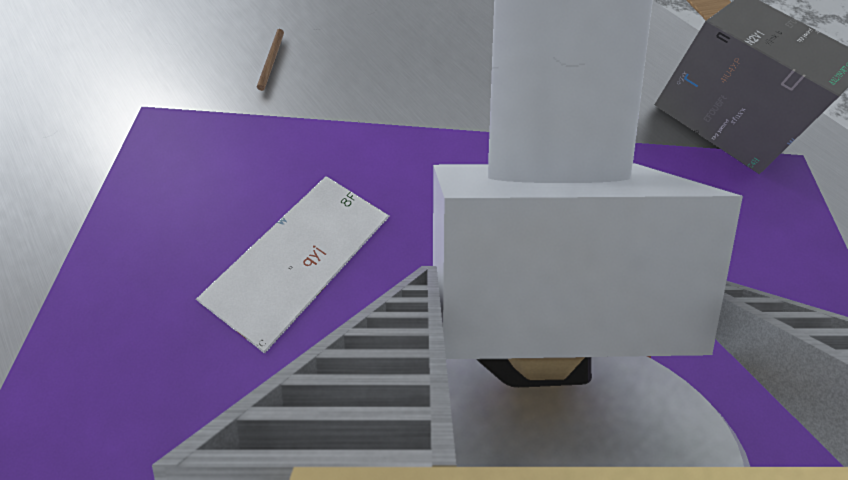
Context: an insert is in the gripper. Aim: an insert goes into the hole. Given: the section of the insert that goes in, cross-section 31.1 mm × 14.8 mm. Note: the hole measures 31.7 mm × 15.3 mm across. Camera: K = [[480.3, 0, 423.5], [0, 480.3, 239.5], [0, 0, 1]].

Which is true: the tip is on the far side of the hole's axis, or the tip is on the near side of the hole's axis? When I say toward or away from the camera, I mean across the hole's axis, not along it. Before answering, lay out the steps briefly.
Tip at (543, 372), hole at (540, 368)
Gap along the axis ≈ 0.2 mm
Pushed straight in, it lands at (543, 372)
Its miss has a component of 4.0 px to the near side
Scale that way ≈ 1.94 px/mm
Offset = 4.0 / 1.94 = 2.1 mm
Final answer: near side
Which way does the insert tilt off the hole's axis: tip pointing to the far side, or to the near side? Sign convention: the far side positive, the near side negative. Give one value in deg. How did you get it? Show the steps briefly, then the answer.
Tip at (543, 372)
50 mm back along its center line: (558, 189)
If it were straight, that would be at (558, 189)
The difference has a component of 0.0 px to the far side
At about 0.76 px/mm, that's 0.0 / 0.76 = 0.0 mm
Its rear end leans asin(0.0 / 50) = 0° that way
Final answer: 0
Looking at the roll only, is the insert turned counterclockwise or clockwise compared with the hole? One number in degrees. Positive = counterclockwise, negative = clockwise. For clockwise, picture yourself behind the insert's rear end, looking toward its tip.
-3
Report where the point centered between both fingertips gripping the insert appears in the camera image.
(549, 275)
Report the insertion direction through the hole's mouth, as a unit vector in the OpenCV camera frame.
[0.00, 0.96, 0.29]
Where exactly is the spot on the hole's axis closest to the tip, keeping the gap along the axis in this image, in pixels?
(540, 367)
